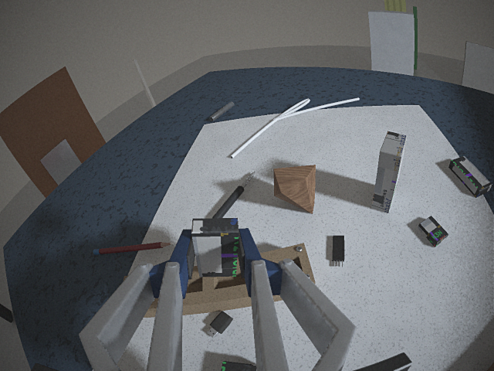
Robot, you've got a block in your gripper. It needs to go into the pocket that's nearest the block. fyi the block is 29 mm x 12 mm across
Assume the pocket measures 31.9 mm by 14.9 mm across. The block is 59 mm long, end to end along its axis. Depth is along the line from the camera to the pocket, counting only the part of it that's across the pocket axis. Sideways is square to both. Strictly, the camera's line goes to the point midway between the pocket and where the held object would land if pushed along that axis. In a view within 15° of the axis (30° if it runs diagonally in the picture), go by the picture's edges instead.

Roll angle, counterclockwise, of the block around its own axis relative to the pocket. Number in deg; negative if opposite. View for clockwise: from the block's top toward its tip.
0
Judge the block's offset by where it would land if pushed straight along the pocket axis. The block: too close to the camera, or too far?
Too far
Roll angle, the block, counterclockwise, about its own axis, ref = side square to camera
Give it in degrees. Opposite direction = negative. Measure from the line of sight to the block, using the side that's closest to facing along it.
-2
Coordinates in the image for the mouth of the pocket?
[231, 278]
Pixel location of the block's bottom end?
[217, 270]
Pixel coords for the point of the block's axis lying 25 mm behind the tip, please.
[216, 254]
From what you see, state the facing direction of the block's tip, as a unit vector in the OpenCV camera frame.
[-0.07, 0.74, 0.66]
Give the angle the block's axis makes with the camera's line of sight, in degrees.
29 degrees
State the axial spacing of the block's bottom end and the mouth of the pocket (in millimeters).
11.6 mm
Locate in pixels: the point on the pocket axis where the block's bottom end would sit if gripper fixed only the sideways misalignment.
[227, 272]
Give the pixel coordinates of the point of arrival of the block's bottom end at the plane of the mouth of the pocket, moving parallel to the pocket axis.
[222, 277]
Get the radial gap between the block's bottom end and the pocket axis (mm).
8.9 mm
